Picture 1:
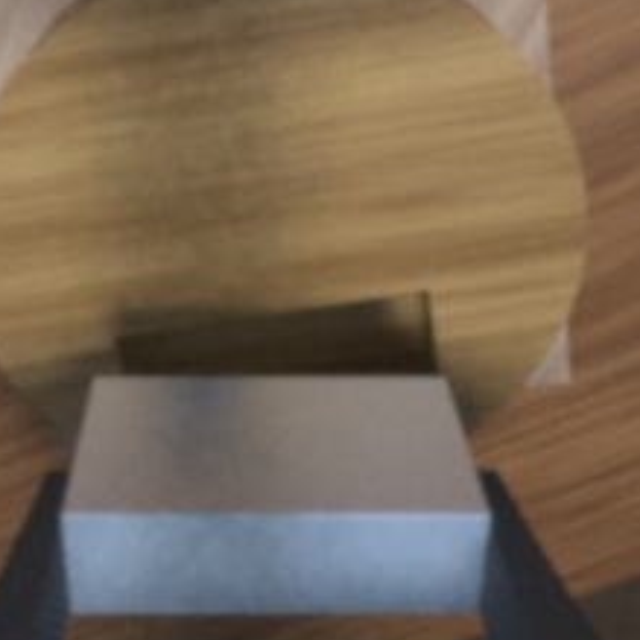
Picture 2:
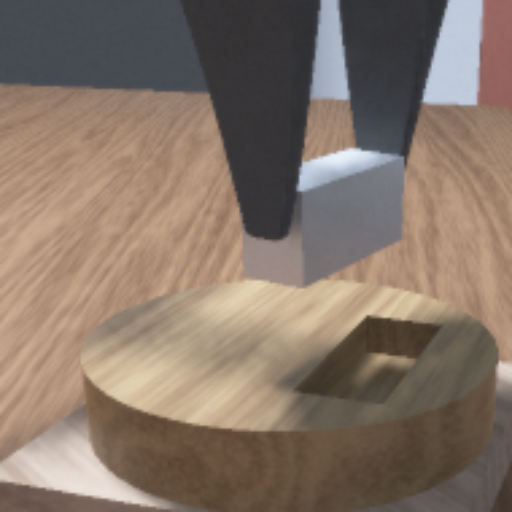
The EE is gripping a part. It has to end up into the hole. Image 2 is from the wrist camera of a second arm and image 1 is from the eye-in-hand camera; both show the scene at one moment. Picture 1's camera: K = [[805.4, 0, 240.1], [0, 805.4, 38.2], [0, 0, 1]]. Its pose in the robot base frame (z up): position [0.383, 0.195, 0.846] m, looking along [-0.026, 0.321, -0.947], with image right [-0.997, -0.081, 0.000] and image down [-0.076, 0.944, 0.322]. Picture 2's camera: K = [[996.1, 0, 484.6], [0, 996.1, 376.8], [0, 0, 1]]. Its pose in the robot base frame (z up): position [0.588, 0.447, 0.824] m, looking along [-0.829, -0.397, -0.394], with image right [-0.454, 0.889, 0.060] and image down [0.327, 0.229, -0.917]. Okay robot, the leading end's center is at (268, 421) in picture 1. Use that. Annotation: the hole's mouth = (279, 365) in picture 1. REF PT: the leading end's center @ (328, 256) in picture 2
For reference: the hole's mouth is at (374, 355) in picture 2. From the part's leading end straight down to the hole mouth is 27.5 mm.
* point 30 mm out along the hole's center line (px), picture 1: (288, 496)
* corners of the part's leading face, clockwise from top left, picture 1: (94, 376), (444, 376), (435, 463), (100, 463)
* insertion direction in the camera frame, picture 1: [0.00, -0.32, 0.95]
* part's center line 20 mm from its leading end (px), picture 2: (328, 184)
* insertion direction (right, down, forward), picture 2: [-0.06, 0.92, 0.39]
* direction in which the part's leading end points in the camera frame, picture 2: [-0.06, 0.92, 0.39]
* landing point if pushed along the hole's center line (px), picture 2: (329, 350)
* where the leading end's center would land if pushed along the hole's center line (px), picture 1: (264, 310)

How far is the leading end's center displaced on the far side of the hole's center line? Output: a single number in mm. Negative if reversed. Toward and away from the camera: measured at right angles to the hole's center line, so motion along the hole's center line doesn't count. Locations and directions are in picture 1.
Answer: -13.0

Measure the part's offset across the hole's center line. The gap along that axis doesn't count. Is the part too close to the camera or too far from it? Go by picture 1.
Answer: Too close

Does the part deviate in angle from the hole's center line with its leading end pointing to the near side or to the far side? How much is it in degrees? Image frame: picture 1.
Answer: 0 degrees

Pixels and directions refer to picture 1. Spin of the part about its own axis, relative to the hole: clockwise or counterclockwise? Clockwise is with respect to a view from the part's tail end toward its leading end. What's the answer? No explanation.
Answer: clockwise

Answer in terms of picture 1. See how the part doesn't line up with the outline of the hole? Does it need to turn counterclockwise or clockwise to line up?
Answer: counterclockwise
